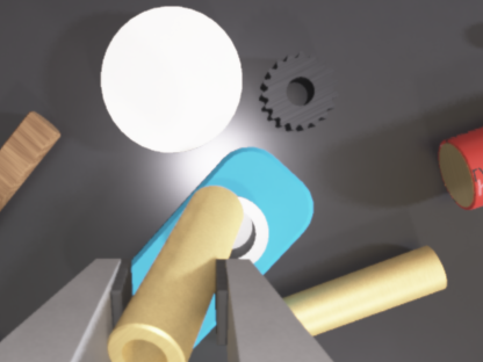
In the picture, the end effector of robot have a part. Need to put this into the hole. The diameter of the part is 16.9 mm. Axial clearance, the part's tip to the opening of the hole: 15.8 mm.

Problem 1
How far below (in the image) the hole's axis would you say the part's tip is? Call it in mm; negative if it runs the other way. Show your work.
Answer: Tip at (216, 211), hole at (230, 234)
Gap along the axis ≈ 15.8 mm
Pushed straight in, it lands at (216, 206)
Its miss has a component of 27.8 px up in the image
Scale that way ≈ 3.02 px/mm
Offset = 27.8 / 3.02 = 9.2 mm
Answer: -9.2
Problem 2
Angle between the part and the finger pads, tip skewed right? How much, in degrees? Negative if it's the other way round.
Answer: 14
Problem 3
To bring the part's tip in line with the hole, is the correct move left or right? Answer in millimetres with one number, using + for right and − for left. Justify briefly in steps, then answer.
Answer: Tip at (216, 211), hole at (230, 234)
Gap along the axis ≈ 15.8 mm
Pushed straight in, it lands at (216, 206)
Its miss has a component of 14.4 px left
Scale that way ≈ 3.04 px/mm
Offset = 14.4 / 3.04 = 4.7 mm
Answer: 4.7
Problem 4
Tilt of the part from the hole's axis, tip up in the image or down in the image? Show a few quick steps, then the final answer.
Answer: Tip at (216, 211)
50 mm back along its center line: (166, 314)
If it were straight, that would be at (217, 235)
The difference has a component of 83.9 px down in the image
At about 4.5 px/mm, that's 83.9 / 4.5 = 18.6 mm
Its tail end leans asin(18.6 / 50) = 22° that way, so its tip points up in the image
Answer: Up
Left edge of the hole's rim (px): (204, 234)
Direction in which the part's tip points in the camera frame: [0.25, -0.52, 0.82]
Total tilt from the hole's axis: 26 degrees
